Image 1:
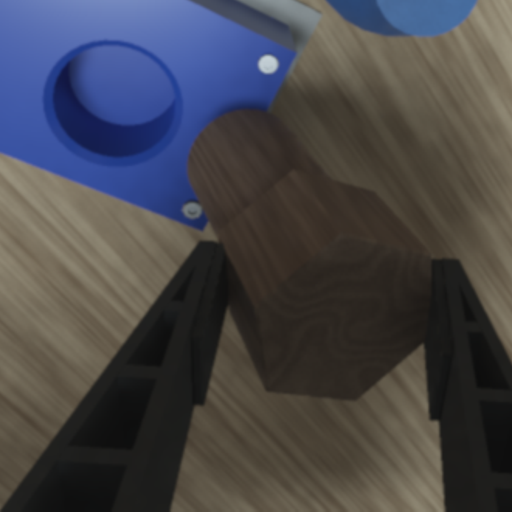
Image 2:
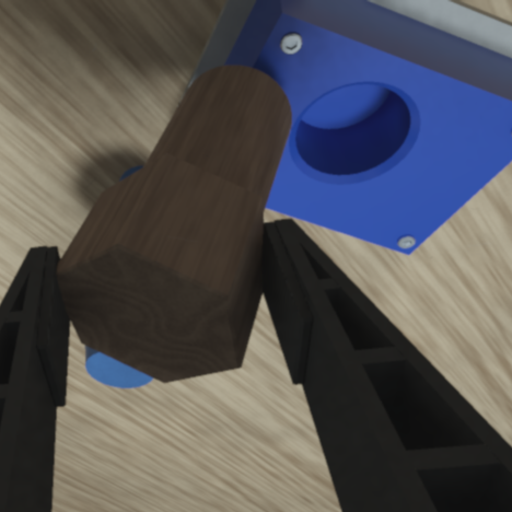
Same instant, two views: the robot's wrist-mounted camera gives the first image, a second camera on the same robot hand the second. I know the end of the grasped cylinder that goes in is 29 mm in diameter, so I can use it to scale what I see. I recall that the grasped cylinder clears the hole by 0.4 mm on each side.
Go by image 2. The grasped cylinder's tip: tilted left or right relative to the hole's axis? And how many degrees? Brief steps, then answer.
Tip at (235, 117)
50 mm back along its center line: (178, 245)
If it were straight, that would be at (239, 256)
The difference has a component of 56.7 px left
At about 4.82 px/mm, that's 56.7 / 4.82 = 11.8 mm
Its rear end leans asin(11.8 / 50) = 14° that way, so its tip points right
Final answer: right, 14°

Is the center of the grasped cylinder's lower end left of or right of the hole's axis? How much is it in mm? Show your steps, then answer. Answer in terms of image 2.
Tip at (235, 117), hole at (352, 137)
Gap along the axis ≈ 6.6 mm
Pushed straight in, it lands at (234, 103)
Its miss has a component of 111.9 px left
Scale that way ≈ 3.9 px/mm
Offset = 111.9 / 3.9 = 28.7 mm
Final answer: left, 28.7 mm

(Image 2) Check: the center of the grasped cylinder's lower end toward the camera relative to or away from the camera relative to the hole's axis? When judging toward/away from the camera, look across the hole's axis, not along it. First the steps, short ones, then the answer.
Image 2: tip at (235, 117), hole at (352, 137)
Image 1: tip at (243, 161), hole at (114, 105)
Let g be the gap along the axis, d the offset away from image 2's camera, and s the offset to the right in image 2
s ≈ -28.7 mm
In image 2 it looks -13.9 mm out along the axis: 0.61 g + 0.79 d + 0.11 s = -13.9
In image 1 it looks 2.8 mm out along the axis: 0.35 g - 0.79 d + 0.5 s = 2.8
Solving: g = 6.7 mm, d = -18.8 mm
Final answer: toward
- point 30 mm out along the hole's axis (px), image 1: (97, 151)
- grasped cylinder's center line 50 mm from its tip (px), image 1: (310, 262)
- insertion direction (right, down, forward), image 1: [-0.17, -0.39, 0.91]
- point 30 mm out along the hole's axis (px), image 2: (371, 211)
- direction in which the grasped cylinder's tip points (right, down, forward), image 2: [0.37, -0.70, 0.61]
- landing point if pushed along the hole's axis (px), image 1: (242, 151)

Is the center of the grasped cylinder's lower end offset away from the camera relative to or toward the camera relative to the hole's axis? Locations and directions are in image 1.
away

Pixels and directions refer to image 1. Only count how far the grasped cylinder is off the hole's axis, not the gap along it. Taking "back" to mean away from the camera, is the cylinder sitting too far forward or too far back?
too far back
